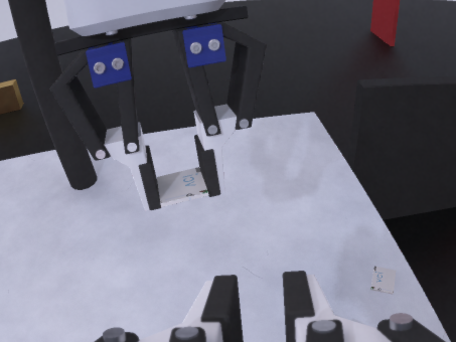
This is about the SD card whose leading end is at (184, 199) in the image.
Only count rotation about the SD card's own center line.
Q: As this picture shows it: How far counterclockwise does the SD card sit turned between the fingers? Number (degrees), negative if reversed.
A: 1
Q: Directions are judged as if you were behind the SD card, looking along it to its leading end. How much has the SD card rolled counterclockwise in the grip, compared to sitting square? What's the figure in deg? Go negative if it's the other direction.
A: -1
